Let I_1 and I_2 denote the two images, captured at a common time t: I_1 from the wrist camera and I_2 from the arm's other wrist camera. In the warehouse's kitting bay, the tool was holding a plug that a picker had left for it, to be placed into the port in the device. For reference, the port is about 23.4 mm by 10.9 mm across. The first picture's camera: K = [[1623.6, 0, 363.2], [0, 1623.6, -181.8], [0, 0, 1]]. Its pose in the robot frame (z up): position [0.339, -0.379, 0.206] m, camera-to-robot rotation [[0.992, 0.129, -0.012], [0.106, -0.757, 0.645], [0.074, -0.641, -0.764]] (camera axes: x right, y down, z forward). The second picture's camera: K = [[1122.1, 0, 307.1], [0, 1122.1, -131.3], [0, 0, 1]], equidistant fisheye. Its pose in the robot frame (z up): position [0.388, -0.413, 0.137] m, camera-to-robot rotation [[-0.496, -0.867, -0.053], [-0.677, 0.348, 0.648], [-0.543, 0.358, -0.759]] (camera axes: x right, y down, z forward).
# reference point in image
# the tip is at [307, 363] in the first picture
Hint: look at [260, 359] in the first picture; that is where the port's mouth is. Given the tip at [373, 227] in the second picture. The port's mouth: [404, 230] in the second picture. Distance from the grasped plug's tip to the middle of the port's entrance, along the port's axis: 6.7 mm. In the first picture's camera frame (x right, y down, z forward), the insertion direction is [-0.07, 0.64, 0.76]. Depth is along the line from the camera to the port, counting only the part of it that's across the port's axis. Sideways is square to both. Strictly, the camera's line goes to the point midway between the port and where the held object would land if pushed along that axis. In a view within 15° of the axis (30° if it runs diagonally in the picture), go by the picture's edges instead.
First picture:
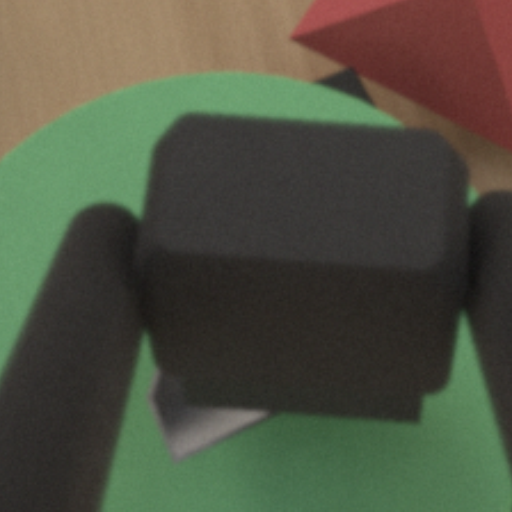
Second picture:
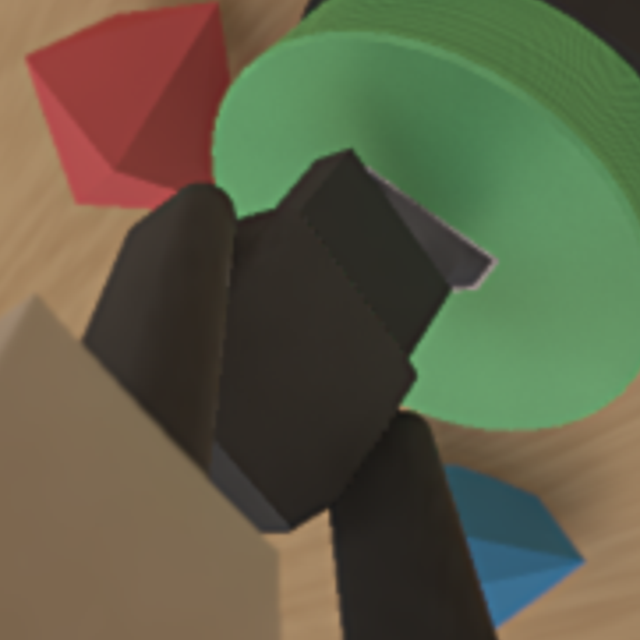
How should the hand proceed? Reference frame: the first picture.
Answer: Tilt the plug's tail end 3° to the right and 2° further from the camera, pivoting on its tip. Twist it 31° anticlockwise, as seen from its tail end. Move the plug 4.8 mm to the left and 2.6 mm further from the camera. Then push it straight in.

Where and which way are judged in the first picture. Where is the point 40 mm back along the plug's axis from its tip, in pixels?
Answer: [304, 188]

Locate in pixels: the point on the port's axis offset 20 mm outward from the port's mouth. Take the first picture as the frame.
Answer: [265, 277]

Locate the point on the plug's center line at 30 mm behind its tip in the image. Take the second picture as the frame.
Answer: [245, 395]

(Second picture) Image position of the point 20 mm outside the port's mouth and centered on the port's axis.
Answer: [322, 327]

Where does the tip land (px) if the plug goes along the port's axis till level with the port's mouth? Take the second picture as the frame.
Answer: [399, 197]

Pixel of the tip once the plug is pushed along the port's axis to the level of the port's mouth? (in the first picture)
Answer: [304, 387]

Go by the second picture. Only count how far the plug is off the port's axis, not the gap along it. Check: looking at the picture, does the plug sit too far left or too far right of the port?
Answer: Too far left

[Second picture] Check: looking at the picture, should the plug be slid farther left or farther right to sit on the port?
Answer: Farther right
